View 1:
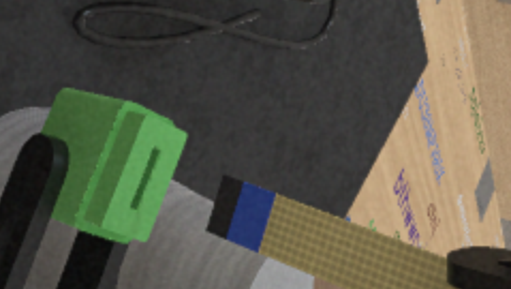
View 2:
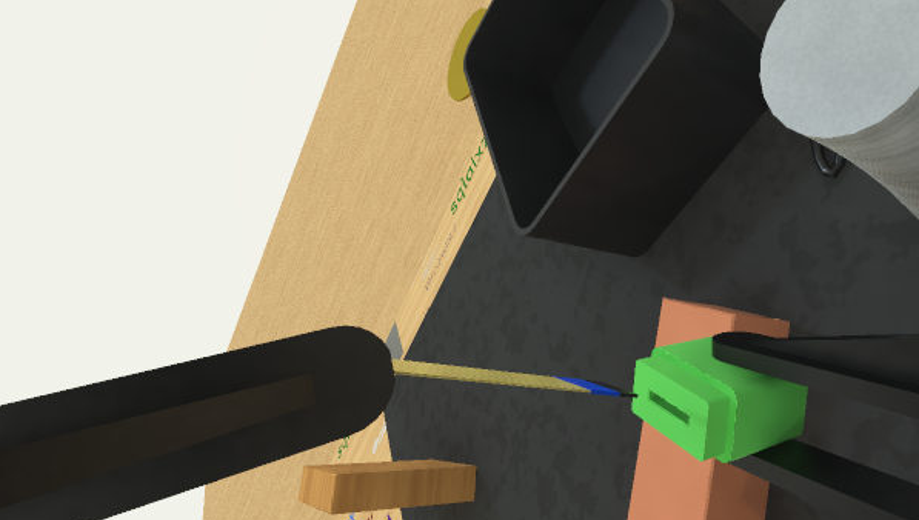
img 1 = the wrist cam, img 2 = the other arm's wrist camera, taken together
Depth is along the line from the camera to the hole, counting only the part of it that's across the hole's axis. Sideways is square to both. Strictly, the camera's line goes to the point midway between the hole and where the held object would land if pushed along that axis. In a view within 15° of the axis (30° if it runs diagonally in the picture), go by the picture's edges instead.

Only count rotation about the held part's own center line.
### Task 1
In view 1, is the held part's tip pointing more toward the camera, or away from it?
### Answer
Away

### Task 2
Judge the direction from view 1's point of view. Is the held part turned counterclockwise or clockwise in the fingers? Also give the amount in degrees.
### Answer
13° clockwise

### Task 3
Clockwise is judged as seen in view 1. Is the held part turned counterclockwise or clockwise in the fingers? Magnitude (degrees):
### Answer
13° clockwise
